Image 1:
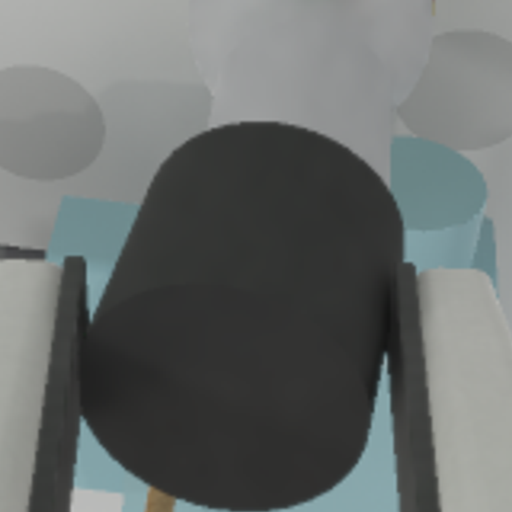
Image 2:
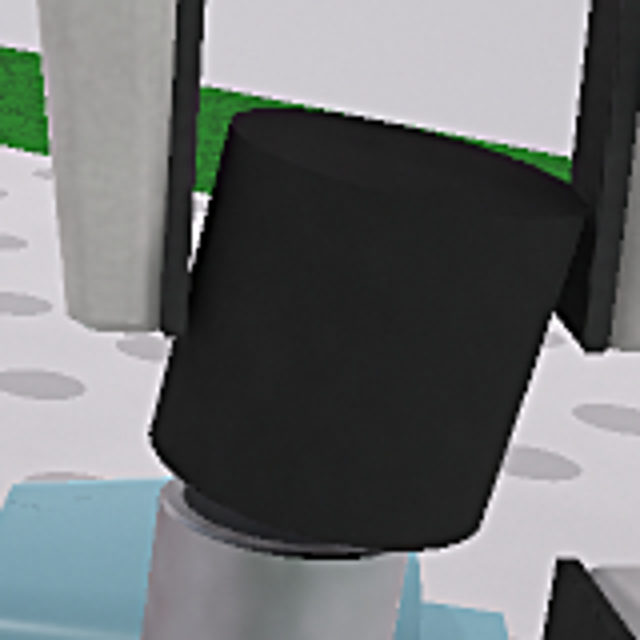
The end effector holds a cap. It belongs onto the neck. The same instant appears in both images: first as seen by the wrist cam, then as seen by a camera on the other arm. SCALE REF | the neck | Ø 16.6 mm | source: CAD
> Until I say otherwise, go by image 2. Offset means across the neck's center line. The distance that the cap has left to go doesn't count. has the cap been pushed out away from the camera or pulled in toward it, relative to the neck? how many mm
pulled in toward the camera, 1 mm
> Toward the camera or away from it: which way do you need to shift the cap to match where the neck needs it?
Away
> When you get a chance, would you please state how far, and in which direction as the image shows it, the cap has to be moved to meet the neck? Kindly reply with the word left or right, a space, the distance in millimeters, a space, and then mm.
left 1 mm
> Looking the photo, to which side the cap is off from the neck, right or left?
Right
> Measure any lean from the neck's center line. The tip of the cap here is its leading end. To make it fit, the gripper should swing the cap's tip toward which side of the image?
Right
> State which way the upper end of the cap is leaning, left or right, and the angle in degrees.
Right, 6.9 degrees
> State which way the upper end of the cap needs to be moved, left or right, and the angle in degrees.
Left, 6.9 degrees
